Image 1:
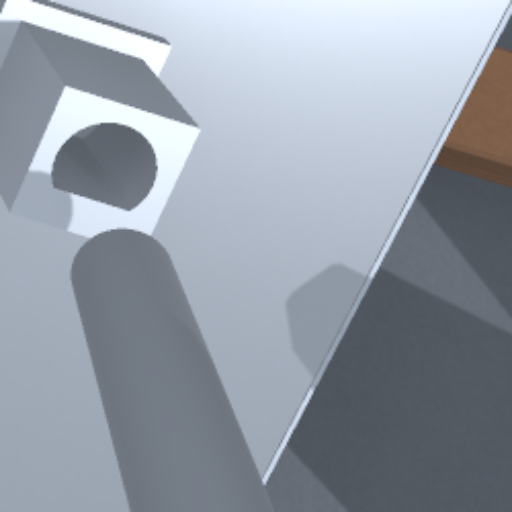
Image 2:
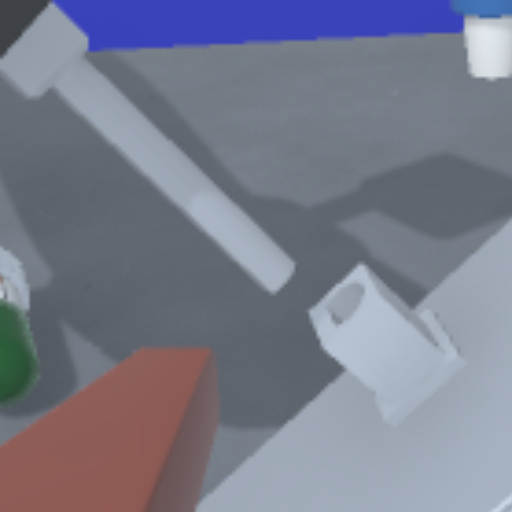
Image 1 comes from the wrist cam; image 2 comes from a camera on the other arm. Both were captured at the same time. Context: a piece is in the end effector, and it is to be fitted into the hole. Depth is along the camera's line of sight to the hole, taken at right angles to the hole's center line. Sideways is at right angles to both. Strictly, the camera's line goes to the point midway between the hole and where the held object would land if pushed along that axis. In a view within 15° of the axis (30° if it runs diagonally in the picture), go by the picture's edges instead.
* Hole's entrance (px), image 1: (104, 171)
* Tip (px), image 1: (122, 275)
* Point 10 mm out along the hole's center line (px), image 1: (139, 226)
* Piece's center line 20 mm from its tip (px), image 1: (165, 404)
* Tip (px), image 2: (277, 280)
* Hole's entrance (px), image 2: (343, 304)
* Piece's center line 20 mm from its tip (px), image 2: (180, 187)
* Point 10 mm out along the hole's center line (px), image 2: (299, 265)
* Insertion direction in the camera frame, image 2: [0.64, 0.57, 0.52]
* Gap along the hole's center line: 10.8 mm
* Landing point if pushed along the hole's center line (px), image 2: (324, 321)
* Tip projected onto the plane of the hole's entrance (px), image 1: (85, 212)

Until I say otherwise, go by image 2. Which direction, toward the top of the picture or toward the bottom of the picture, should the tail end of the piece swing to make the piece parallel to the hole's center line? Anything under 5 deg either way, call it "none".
none

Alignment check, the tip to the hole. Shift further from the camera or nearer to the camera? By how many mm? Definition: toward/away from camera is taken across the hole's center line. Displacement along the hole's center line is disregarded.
0.8 mm nearer

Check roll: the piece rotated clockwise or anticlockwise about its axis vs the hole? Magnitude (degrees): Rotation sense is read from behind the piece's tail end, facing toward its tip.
18 deg anticlockwise

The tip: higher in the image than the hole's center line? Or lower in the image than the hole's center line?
Lower

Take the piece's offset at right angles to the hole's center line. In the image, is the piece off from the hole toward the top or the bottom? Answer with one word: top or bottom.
bottom

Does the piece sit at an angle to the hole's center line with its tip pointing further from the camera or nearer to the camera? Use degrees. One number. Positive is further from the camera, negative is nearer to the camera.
-9

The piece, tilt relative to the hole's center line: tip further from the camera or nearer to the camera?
Nearer
